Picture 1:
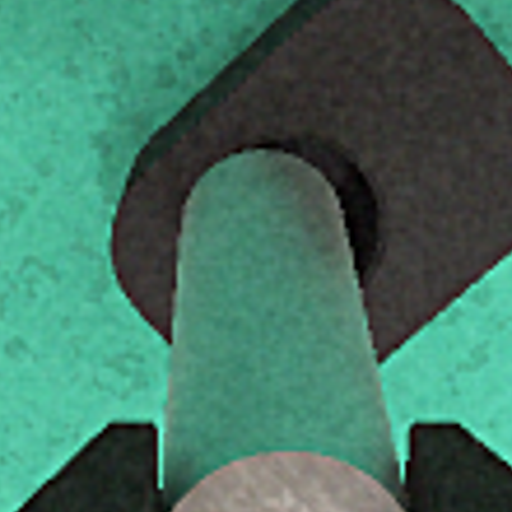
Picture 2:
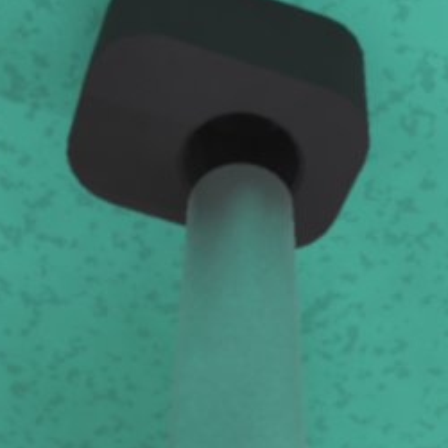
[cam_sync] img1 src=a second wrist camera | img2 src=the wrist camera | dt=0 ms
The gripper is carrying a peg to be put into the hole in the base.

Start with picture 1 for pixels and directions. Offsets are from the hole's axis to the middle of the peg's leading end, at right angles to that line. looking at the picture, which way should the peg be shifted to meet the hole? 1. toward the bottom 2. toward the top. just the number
1
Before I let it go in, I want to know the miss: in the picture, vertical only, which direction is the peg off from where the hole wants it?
Up
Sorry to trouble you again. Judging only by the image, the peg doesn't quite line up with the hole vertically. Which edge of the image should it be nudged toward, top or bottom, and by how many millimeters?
Bottom, 1.5 mm
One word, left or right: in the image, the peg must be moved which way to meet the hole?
right
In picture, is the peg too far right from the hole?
No
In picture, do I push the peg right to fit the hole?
Yes
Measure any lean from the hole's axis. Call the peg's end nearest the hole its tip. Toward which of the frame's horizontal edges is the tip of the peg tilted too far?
Toward the top edge
